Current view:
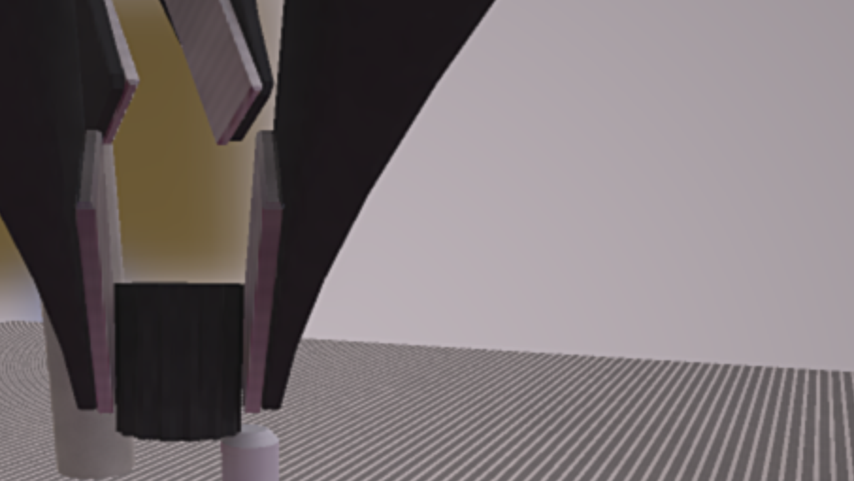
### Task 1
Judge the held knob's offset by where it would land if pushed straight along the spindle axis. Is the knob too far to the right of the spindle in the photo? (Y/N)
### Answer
N
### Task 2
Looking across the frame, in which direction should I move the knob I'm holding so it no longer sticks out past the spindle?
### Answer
To the right.
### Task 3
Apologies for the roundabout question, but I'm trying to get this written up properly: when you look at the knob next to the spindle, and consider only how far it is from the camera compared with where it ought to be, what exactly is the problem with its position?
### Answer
It's too close to the camera
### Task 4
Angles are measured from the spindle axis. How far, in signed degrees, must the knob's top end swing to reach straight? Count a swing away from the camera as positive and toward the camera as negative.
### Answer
-4°
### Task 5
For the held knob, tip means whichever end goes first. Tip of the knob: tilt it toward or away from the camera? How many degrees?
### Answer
Away, 4°
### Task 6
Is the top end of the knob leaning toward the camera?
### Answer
No
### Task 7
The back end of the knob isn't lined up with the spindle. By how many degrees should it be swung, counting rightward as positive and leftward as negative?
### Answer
-2°
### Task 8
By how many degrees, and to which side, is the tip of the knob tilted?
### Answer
2° to the left
